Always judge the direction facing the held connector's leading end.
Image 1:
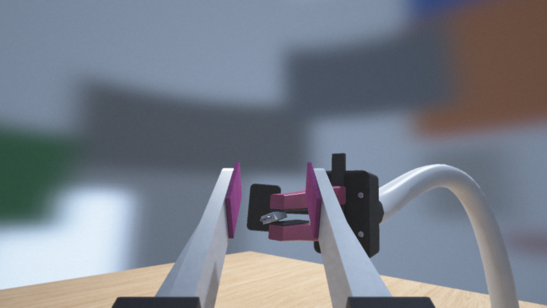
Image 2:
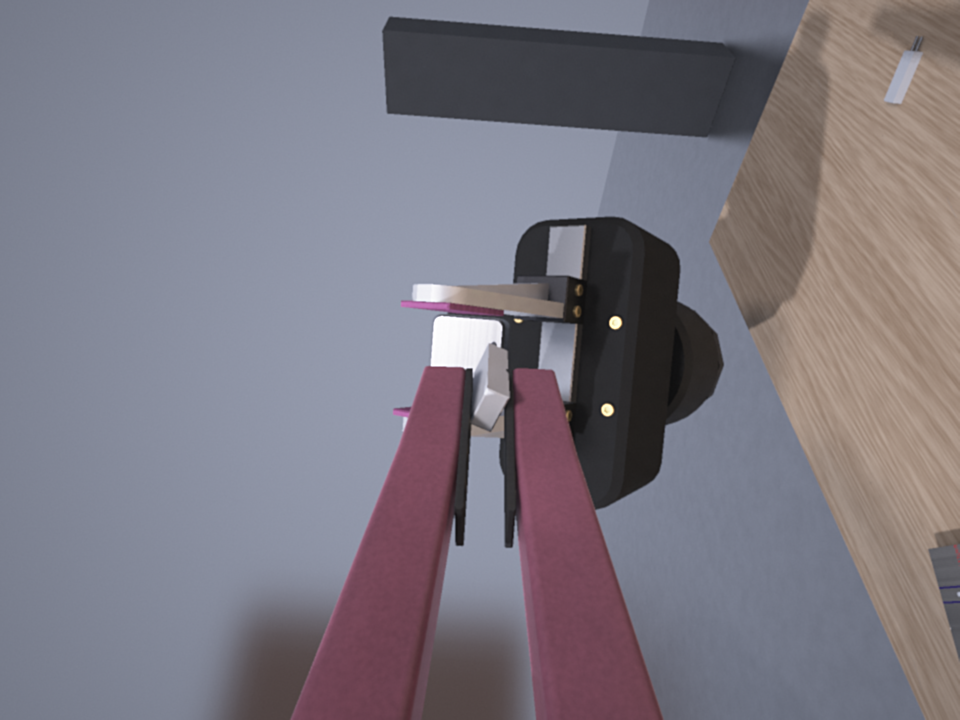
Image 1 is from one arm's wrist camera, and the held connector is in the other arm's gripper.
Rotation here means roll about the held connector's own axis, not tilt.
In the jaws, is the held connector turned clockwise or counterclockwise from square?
Counterclockwise
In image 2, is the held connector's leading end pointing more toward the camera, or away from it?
Away
